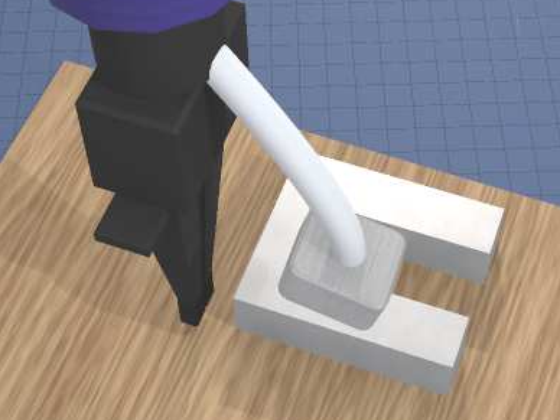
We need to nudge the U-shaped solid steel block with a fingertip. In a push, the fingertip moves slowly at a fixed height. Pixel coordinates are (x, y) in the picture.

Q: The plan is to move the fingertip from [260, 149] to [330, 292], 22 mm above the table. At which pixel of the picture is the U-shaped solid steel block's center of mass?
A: [359, 264]

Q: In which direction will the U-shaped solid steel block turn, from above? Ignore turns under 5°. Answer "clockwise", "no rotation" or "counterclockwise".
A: counterclockwise
